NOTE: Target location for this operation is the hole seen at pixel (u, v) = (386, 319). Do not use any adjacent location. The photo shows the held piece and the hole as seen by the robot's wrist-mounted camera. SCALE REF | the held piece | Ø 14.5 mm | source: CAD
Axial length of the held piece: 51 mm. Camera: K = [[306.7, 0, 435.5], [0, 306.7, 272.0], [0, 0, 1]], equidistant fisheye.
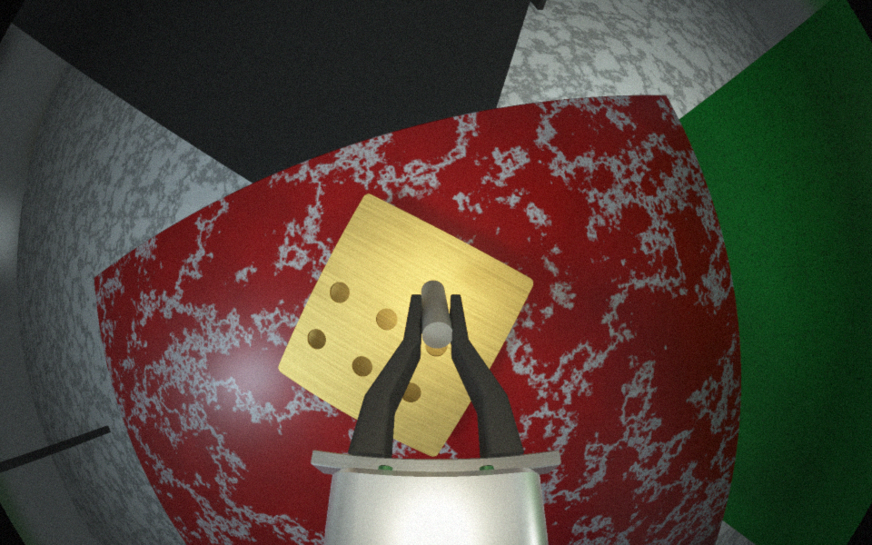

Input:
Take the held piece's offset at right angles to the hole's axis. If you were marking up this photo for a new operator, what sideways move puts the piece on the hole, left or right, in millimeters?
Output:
Left, 33.2 mm

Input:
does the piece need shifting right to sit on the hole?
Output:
no

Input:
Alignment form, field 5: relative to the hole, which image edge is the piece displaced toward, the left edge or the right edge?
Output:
Right edge

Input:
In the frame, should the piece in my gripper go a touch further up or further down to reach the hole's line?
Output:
down

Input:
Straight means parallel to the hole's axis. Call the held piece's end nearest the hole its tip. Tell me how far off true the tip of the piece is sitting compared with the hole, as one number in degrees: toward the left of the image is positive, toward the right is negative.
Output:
3°

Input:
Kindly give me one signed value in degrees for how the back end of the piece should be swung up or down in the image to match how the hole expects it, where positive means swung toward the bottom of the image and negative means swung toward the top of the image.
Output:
-24°

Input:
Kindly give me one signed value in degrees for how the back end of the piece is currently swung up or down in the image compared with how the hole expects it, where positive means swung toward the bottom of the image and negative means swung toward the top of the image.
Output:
+24°
